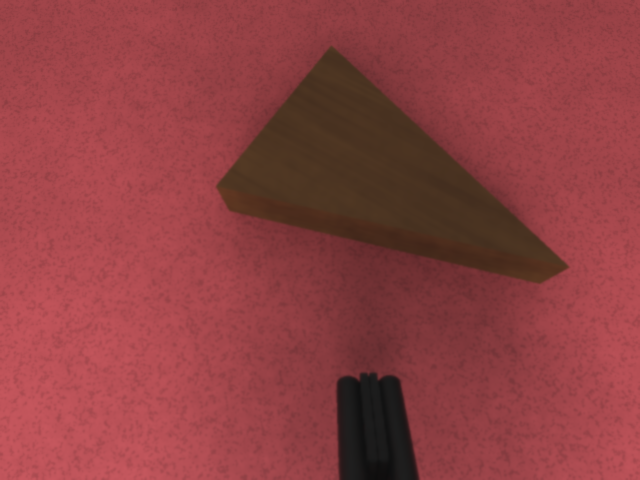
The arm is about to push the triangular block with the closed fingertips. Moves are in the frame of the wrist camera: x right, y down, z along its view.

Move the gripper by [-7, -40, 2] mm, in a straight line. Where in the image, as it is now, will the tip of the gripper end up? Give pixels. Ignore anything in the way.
[342, 254]

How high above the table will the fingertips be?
23 mm

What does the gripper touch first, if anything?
Nothing
